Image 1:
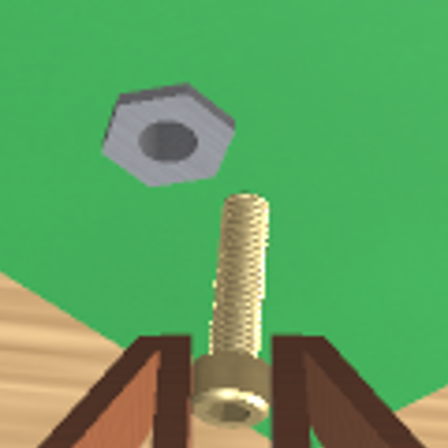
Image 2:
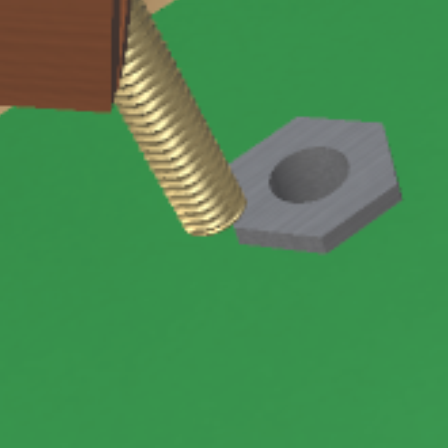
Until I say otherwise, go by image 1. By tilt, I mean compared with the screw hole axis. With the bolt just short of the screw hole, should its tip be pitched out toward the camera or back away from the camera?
Back away from the camera
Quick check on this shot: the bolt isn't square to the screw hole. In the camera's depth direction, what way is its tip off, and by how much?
Toward the camera, 9.1°
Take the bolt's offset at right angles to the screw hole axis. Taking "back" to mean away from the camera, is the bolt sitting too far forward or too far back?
too far back
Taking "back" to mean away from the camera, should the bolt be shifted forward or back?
forward
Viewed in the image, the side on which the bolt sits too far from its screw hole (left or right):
Right
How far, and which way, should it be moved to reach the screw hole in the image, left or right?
6.6 mm left
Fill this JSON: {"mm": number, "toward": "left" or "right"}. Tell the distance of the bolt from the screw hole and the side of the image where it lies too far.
{"mm": 6.6, "toward": "right"}
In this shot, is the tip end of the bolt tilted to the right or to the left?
It's tilted to the right.
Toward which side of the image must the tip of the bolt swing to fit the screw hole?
Left
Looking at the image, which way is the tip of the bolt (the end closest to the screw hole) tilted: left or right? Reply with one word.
right
